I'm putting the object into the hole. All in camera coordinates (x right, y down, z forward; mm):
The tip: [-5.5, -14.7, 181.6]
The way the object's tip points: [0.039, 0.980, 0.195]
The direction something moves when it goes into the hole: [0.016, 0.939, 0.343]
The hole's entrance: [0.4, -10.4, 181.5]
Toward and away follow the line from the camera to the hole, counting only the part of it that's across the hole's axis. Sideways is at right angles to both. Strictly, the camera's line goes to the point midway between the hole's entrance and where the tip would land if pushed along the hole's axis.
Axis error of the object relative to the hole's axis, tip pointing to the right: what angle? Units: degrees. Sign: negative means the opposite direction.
1
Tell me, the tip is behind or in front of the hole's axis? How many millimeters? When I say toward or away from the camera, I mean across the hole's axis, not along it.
behind, 1.7 mm
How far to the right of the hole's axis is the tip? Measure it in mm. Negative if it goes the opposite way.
-5.8
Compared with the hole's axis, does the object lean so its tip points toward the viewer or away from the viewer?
toward
